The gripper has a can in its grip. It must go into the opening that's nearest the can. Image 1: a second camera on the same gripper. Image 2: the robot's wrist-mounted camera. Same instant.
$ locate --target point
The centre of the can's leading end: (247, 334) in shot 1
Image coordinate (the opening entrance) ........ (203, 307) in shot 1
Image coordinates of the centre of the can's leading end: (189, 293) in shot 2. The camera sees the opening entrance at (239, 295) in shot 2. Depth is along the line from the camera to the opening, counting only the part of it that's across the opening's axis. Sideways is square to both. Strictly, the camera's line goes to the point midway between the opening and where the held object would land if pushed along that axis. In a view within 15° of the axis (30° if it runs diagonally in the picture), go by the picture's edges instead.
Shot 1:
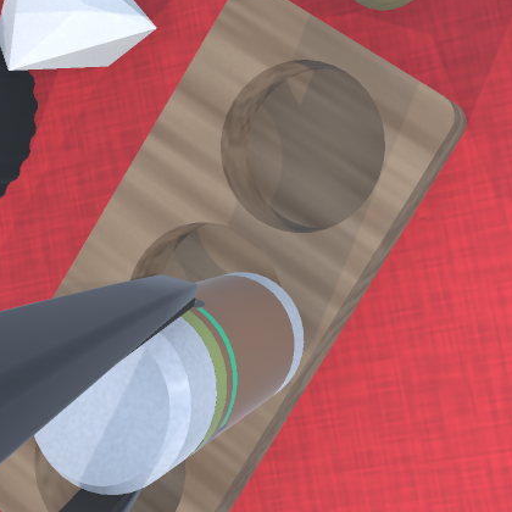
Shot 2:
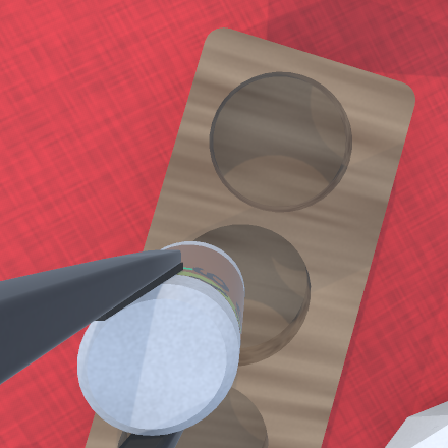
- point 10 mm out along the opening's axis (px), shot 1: (177, 317)
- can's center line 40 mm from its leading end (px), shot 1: (126, 392)
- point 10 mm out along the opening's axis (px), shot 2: (237, 306)
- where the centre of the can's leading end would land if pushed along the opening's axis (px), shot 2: (190, 291)
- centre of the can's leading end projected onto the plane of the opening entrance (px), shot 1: (250, 333)

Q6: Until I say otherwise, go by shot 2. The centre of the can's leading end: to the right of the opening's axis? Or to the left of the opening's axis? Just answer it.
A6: left

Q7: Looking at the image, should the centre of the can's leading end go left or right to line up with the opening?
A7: right

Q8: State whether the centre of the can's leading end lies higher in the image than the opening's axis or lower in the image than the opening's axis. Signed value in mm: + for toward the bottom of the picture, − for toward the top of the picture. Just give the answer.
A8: -1.6

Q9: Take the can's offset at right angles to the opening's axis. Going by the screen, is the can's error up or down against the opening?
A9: The error is up on the screen.

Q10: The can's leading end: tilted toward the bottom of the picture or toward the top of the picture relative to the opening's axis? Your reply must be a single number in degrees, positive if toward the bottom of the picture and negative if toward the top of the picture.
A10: 0
